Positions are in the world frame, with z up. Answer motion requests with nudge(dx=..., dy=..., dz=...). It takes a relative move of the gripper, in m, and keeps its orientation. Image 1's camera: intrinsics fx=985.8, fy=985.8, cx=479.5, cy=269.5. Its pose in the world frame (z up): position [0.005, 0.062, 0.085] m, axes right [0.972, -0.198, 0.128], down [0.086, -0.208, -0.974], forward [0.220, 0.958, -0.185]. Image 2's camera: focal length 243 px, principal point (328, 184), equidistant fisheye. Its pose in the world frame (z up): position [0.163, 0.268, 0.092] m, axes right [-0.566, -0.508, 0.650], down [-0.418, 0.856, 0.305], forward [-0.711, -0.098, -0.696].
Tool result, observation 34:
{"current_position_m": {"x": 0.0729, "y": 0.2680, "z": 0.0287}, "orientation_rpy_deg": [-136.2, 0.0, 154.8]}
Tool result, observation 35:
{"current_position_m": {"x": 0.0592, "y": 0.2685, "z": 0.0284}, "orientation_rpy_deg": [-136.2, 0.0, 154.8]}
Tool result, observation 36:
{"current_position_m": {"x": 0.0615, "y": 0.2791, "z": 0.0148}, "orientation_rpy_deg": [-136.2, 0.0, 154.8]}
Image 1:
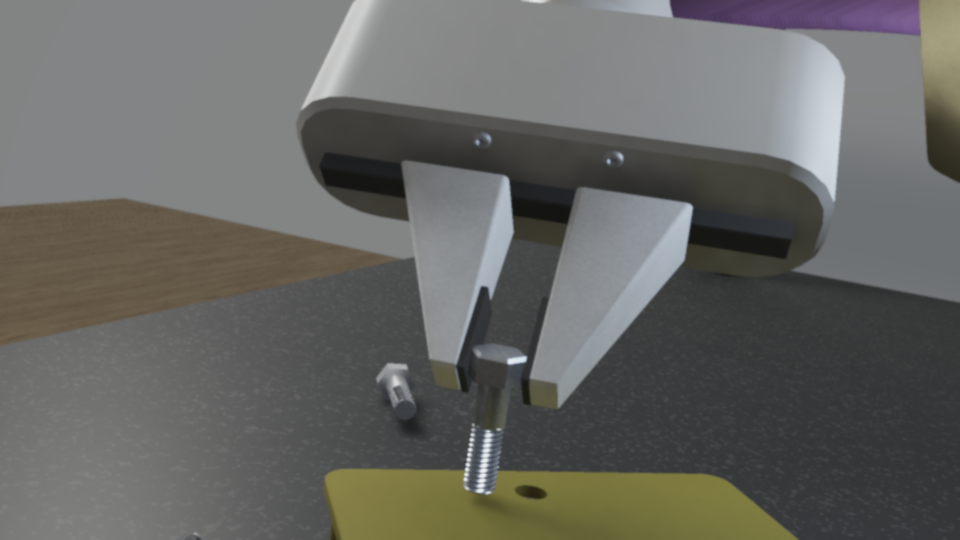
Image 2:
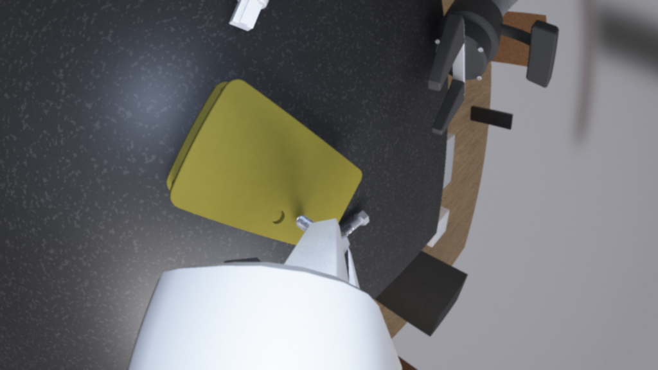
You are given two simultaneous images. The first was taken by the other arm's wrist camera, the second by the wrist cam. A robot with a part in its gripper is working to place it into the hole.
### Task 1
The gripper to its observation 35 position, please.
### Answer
nudge(dx=-0.0023, dy=-0.0106, dz=0.0136)
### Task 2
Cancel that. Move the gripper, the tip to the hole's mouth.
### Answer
nudge(dx=0.0146, dy=0.0042, dz=-0.0023)
